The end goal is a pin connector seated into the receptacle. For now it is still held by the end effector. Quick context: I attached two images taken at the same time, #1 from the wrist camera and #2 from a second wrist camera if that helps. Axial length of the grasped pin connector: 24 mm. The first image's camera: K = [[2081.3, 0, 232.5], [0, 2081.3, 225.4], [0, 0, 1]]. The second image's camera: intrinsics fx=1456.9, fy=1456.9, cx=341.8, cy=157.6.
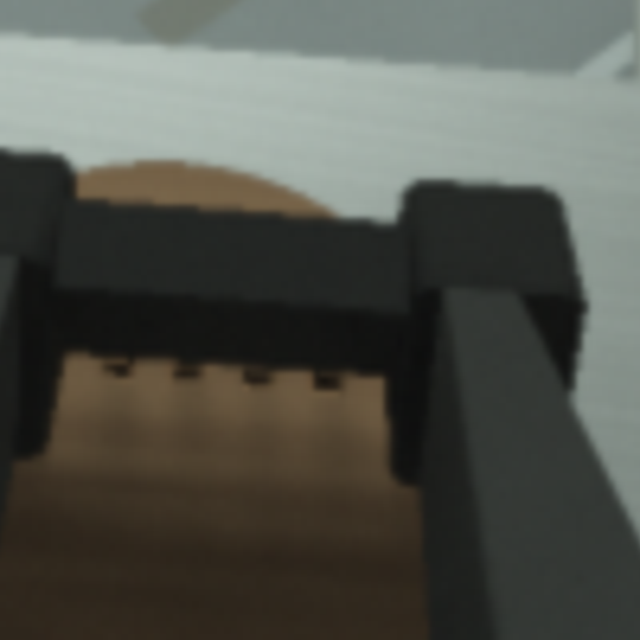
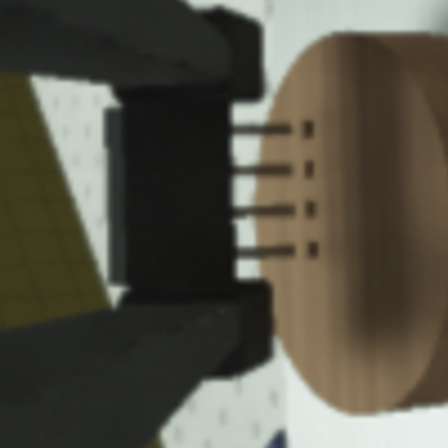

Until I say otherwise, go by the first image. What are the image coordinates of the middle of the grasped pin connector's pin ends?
(224, 361)

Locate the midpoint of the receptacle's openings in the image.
(223, 368)

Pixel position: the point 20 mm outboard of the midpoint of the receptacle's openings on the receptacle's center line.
(229, 284)

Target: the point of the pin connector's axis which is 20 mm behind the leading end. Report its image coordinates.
(232, 274)

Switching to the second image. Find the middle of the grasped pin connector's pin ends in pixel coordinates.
(291, 190)

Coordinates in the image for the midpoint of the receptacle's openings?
(309, 189)

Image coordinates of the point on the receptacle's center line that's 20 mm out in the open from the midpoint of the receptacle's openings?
(164, 194)

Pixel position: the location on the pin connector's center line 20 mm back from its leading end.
(143, 194)

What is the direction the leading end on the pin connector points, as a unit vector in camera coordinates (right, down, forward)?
[0.86, -0.02, 0.51]

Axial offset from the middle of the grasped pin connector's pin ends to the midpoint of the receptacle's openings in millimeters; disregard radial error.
2.8 mm

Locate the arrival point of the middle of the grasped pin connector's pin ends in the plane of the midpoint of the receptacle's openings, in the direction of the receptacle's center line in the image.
(310, 189)

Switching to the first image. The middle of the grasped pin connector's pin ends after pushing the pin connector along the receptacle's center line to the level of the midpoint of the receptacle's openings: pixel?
(223, 371)

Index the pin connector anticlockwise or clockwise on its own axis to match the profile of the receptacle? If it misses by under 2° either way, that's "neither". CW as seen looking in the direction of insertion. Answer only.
neither

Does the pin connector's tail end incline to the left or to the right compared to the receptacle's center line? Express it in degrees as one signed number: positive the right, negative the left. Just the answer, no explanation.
0

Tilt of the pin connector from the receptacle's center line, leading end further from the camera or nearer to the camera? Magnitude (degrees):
0°

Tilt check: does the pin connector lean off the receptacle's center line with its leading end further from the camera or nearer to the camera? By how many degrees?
0°

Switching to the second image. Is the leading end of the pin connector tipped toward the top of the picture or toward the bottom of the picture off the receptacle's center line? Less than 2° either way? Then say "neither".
neither

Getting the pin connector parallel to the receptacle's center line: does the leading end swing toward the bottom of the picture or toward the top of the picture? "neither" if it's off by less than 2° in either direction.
neither
